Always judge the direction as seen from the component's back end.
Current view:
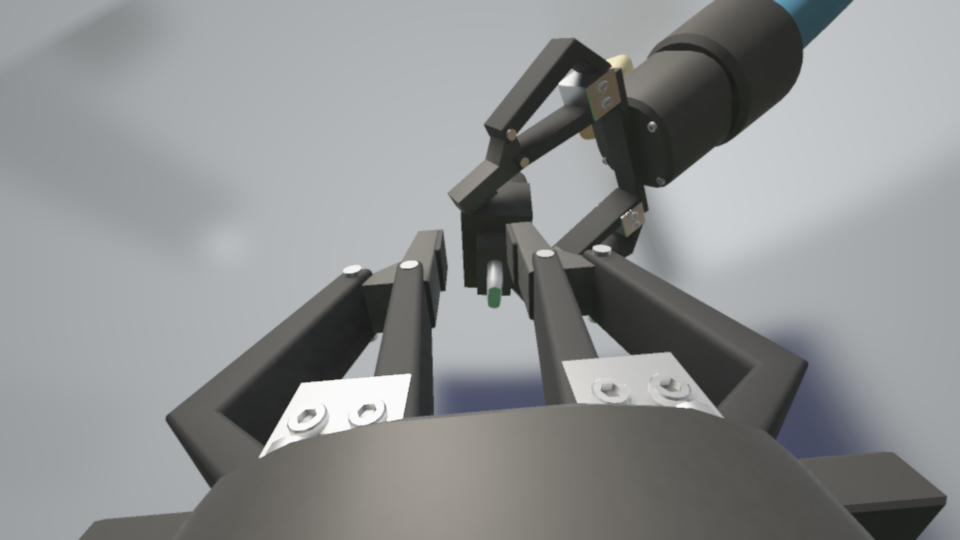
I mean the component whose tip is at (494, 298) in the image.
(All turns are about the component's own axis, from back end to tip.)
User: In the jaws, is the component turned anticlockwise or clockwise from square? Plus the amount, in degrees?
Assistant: anticlockwise, 27 degrees
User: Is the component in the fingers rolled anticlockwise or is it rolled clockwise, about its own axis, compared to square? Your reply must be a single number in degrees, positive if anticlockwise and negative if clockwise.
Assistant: 27
